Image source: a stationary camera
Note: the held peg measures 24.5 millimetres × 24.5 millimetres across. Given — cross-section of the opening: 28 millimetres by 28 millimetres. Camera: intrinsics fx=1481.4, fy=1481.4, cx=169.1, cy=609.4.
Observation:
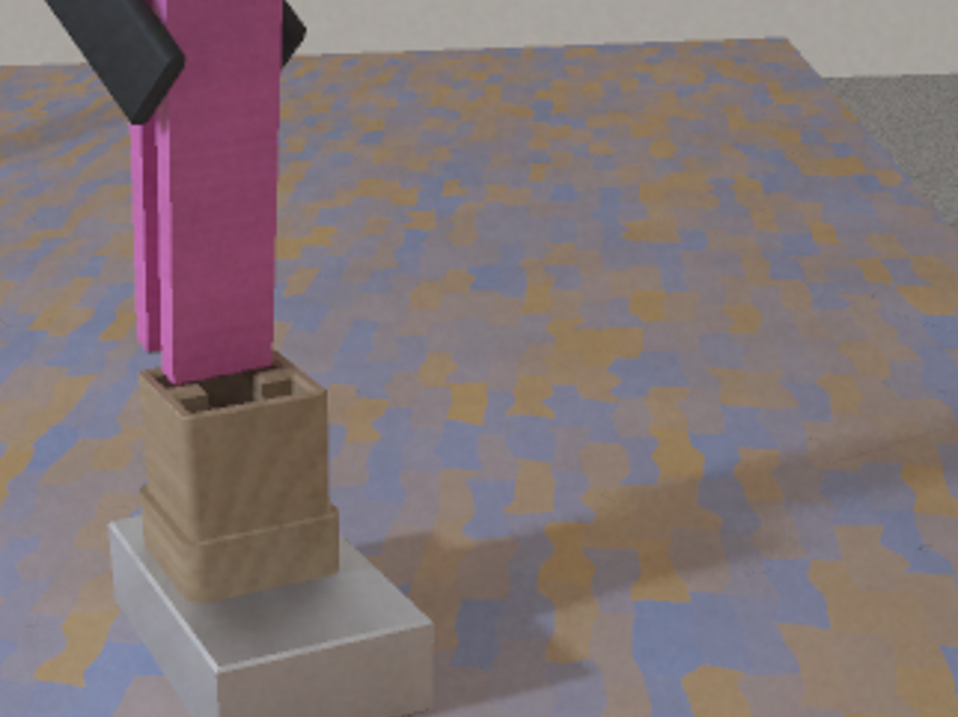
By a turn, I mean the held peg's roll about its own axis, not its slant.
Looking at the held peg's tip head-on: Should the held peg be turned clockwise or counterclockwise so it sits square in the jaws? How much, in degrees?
clockwise, 25°
